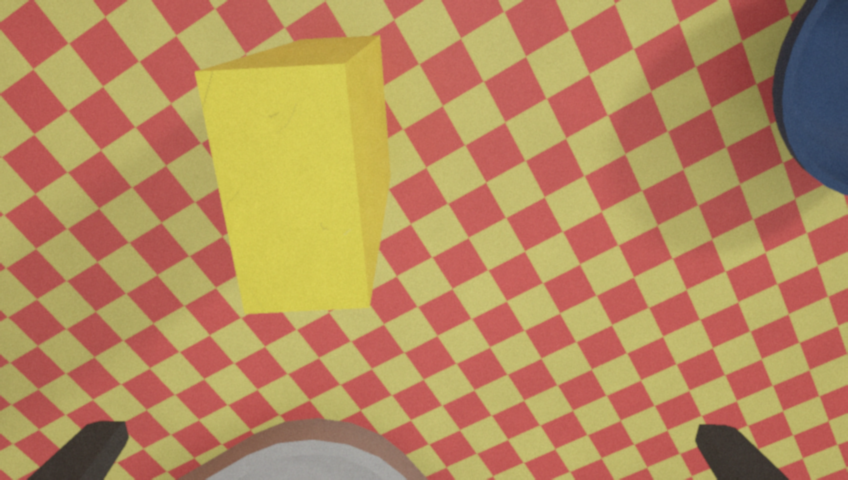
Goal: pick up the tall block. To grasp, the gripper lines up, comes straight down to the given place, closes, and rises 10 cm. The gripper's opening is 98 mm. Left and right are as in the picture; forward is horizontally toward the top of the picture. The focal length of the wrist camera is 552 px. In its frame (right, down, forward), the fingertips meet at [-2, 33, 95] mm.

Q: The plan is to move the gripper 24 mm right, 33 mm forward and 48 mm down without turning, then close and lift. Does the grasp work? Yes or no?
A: No

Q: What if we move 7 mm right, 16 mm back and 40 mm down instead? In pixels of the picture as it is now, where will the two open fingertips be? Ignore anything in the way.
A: [247, 365] and [638, 367]

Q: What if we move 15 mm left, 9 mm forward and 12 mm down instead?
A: [69, 347] and [598, 351]
